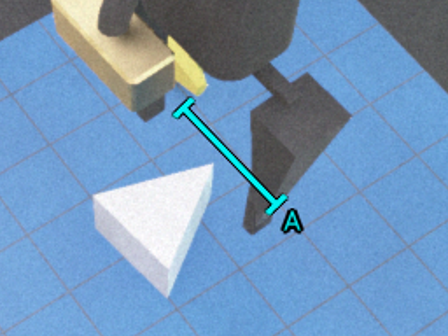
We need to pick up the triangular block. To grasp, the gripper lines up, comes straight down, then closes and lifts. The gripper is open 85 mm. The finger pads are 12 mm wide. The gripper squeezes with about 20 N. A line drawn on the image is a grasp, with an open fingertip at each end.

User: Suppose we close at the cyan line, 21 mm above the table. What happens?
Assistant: The fingers miss it, and close on air.
